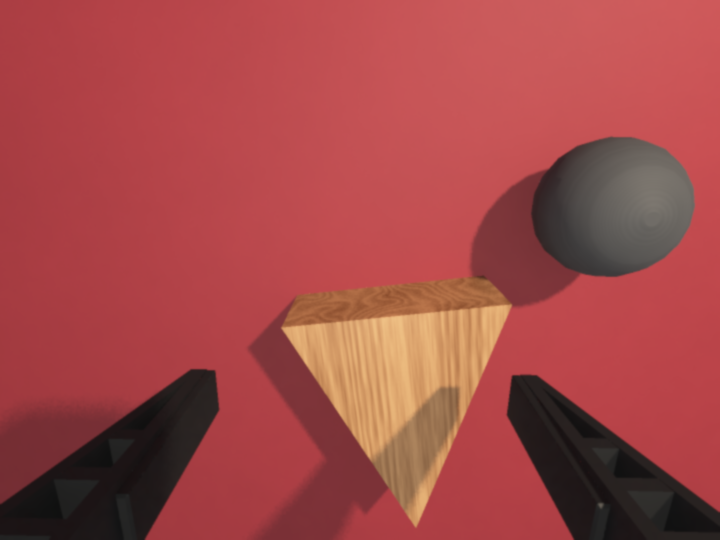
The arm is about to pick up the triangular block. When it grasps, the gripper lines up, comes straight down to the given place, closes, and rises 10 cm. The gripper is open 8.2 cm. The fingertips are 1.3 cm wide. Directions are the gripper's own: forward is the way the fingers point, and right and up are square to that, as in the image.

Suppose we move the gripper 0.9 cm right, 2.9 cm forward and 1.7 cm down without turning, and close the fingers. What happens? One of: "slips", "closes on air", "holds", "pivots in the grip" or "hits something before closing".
holds

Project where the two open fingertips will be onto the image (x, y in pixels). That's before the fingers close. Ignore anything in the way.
[275, 386] and [501, 390]
